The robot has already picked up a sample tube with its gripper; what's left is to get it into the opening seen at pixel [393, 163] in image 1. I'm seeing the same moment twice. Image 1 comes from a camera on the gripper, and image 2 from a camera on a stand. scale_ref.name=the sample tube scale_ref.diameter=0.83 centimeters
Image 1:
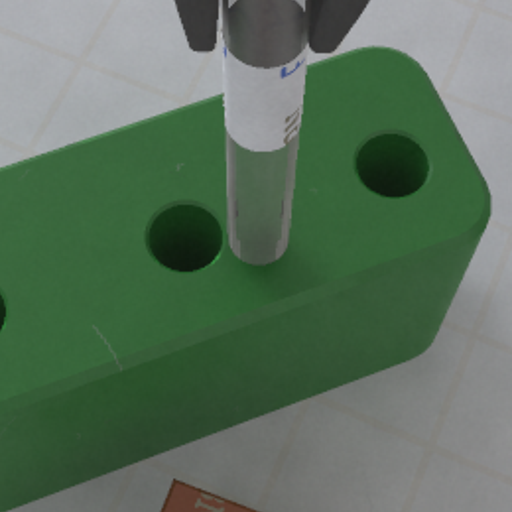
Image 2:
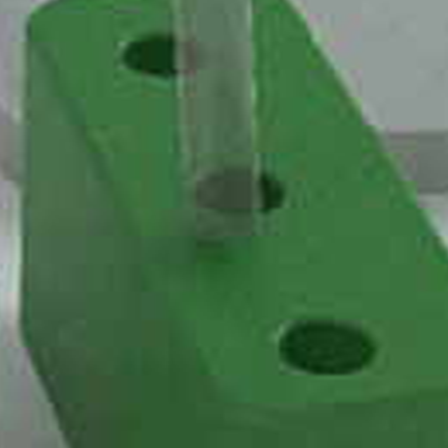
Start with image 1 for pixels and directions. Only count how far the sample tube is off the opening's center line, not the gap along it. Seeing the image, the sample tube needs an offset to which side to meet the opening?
The right

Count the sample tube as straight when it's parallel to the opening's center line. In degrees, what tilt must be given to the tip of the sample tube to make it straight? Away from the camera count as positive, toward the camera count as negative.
-5°

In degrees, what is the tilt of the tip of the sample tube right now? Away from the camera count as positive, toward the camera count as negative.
+5°

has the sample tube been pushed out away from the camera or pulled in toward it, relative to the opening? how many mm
pulled in toward the camera, 16.5 mm

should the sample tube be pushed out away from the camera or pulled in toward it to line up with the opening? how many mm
pushed out away from the camera, 16.5 mm

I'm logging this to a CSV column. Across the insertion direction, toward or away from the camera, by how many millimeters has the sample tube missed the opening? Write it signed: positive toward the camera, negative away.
16.5
